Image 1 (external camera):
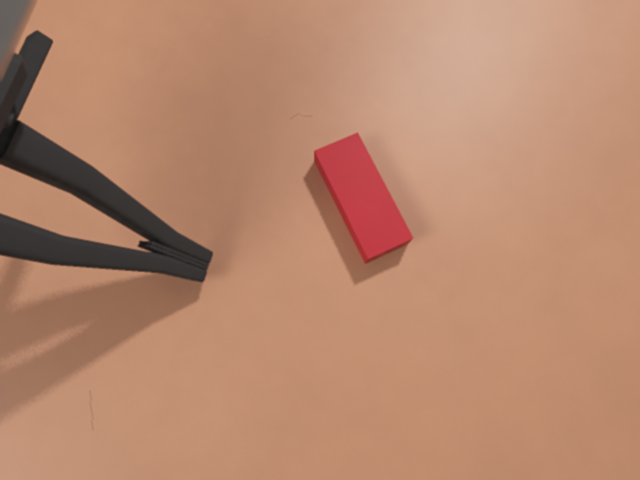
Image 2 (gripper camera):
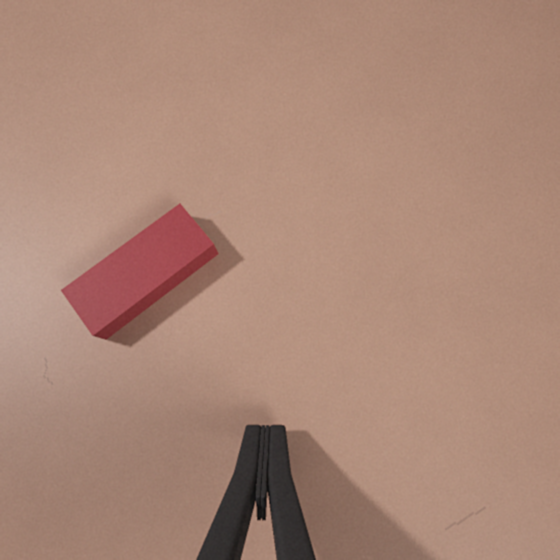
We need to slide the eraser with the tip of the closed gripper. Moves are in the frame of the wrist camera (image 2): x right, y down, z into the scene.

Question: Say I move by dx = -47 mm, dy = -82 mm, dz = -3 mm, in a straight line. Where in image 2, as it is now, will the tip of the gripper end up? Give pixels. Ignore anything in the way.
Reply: [135, 213]

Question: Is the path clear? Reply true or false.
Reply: true
